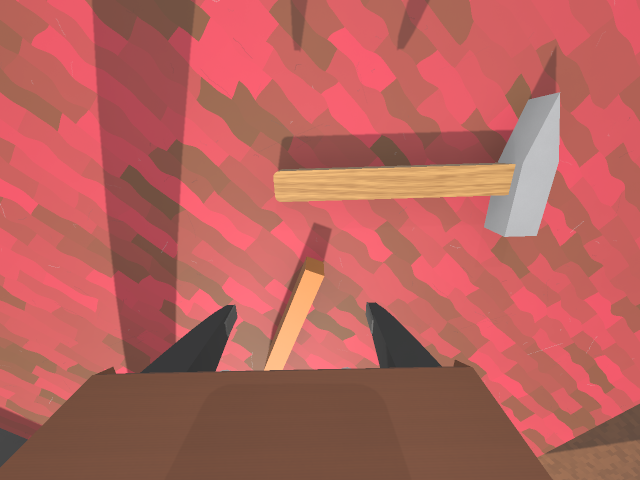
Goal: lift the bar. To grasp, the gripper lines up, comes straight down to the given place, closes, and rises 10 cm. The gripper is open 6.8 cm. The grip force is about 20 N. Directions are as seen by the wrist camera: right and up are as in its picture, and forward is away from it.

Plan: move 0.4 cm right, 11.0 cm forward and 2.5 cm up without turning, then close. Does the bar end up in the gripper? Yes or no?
No
